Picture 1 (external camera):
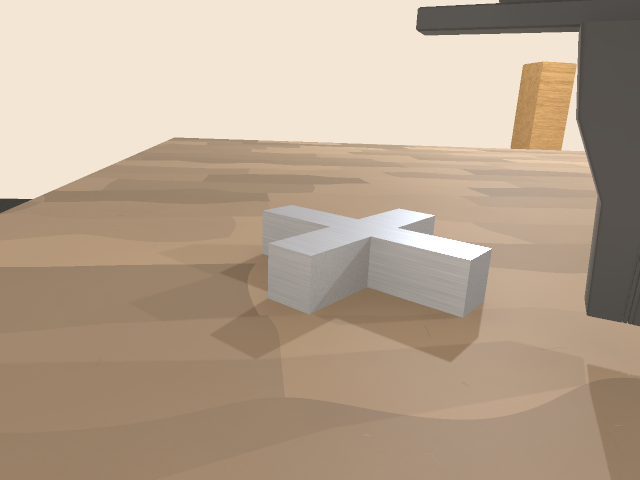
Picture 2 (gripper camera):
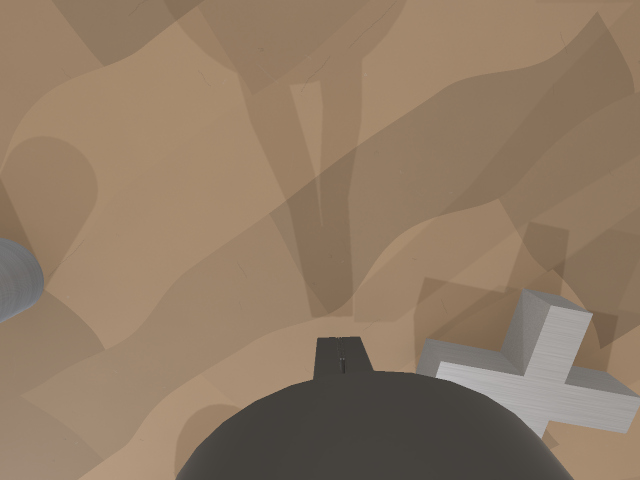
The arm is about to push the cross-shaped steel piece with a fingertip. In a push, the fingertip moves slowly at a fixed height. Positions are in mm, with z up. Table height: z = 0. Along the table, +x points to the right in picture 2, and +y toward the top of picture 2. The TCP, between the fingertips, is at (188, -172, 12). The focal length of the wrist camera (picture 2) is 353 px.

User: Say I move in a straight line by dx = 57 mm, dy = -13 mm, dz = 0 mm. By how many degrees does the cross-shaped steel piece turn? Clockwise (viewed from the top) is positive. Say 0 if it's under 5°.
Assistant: 0
